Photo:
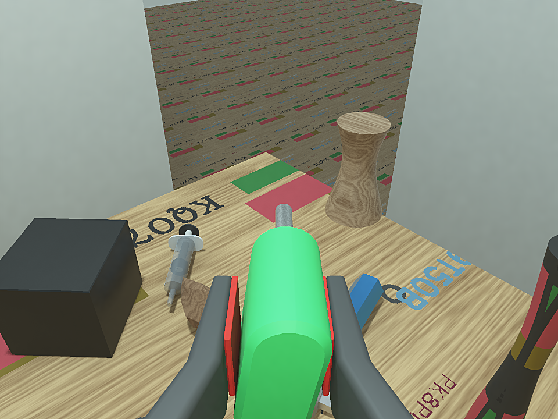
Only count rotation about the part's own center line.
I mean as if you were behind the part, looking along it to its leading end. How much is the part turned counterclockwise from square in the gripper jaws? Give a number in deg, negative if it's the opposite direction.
-9
